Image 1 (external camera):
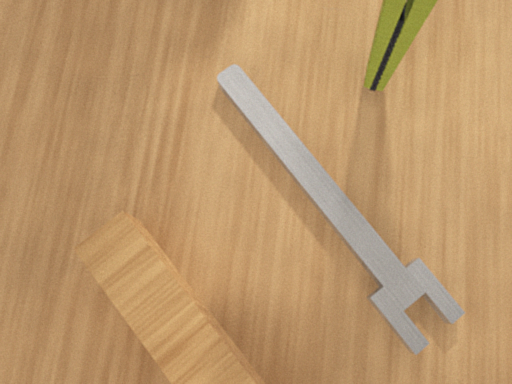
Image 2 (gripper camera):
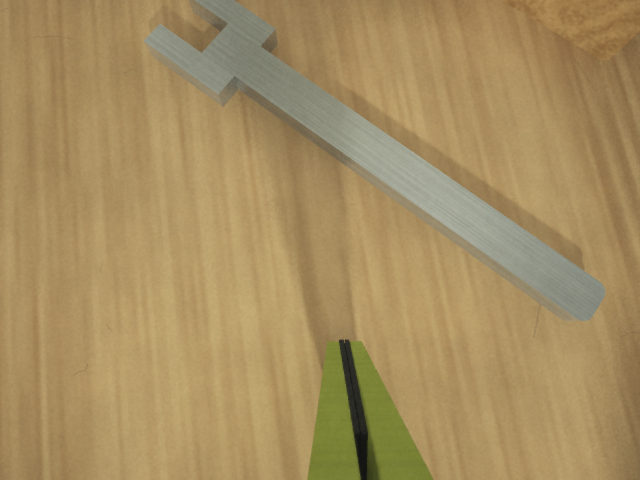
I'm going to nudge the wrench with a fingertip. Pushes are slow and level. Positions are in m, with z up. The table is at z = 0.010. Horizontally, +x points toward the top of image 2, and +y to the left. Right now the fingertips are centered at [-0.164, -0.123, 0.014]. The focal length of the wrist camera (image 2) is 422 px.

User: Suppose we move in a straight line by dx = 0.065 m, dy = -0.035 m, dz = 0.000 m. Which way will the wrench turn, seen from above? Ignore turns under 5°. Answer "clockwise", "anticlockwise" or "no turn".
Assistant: anticlockwise
